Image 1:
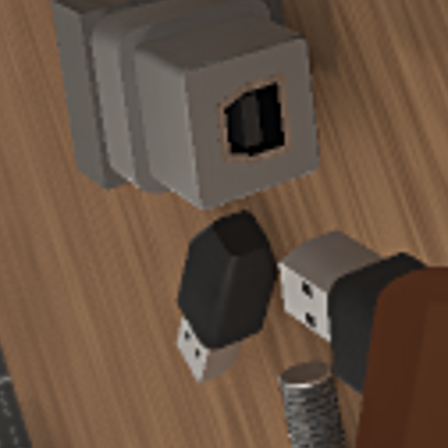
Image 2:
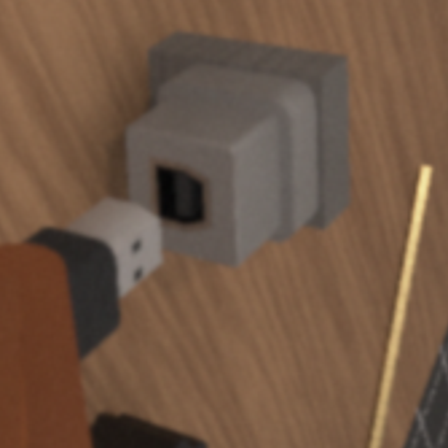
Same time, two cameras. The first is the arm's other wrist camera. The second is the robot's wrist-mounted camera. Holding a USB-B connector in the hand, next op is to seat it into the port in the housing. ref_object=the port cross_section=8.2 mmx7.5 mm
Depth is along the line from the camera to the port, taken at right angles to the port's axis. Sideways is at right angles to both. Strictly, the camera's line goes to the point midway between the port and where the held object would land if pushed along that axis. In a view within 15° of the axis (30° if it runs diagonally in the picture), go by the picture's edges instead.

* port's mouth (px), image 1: (254, 122)
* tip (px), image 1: (310, 273)
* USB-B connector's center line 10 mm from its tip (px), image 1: (361, 307)
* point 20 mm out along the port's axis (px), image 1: (342, 170)
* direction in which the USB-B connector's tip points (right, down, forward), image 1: [-0.57, -0.17, 0.80]
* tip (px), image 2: (135, 233)
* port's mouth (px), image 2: (180, 196)
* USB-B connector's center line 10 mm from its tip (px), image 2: (90, 269)
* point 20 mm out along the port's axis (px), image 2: (103, 259)
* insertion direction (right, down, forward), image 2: [0.60, -0.26, 0.75]
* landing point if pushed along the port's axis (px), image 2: (230, 155)
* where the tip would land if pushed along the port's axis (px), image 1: (202, 201)
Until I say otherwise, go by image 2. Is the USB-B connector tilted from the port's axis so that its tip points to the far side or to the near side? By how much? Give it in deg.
0°
